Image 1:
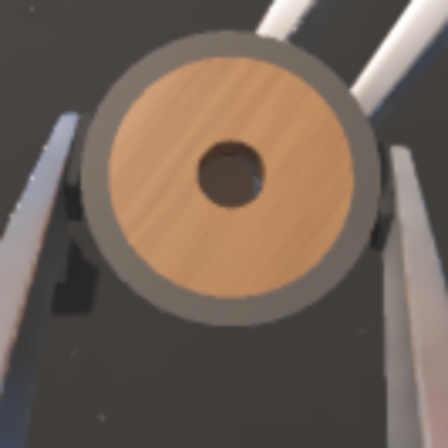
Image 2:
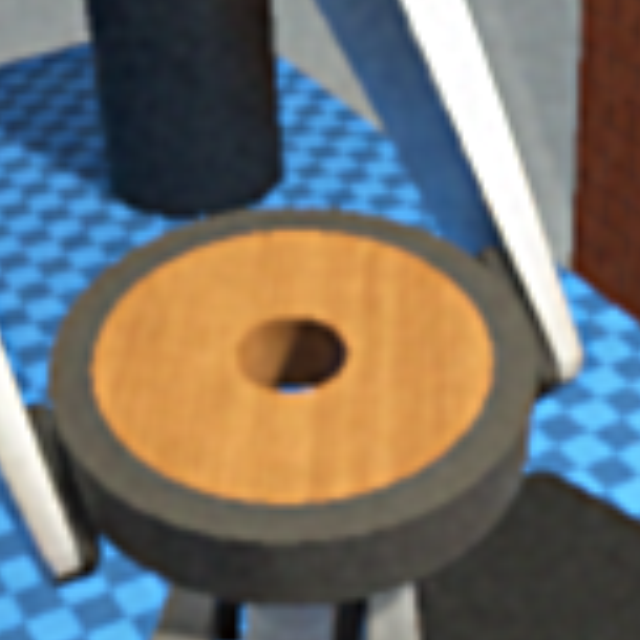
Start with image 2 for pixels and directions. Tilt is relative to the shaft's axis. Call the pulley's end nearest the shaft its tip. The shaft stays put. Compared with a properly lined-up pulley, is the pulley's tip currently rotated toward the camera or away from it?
The tip is rotated 6° away from the camera.
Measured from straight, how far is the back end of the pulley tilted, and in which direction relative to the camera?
6°, toward the camera
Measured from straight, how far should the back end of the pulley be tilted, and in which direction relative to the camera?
6°, away from the camera
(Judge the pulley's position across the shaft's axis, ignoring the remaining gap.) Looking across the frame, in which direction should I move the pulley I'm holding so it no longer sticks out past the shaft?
To the right.
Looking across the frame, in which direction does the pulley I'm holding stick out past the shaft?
To the left.
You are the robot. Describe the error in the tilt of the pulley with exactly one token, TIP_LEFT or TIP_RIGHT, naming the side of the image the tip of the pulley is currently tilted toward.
TIP_RIGHT
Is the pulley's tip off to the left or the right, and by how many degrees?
The right, 6°
